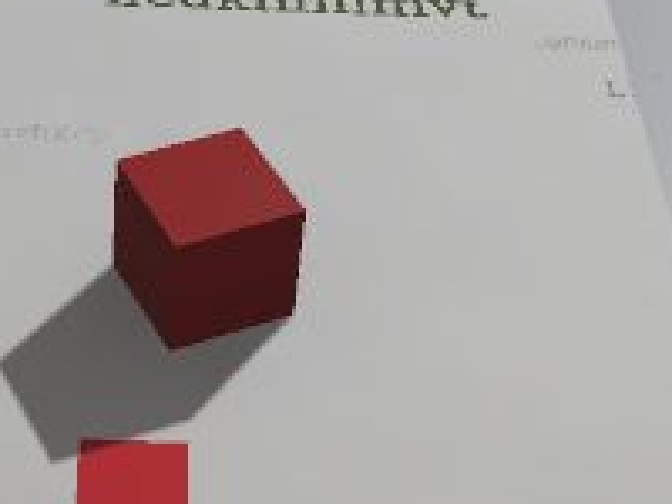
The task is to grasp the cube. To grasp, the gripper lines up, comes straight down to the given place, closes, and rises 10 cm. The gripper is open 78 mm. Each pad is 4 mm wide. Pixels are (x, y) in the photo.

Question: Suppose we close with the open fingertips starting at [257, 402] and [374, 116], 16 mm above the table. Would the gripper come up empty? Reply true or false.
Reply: true
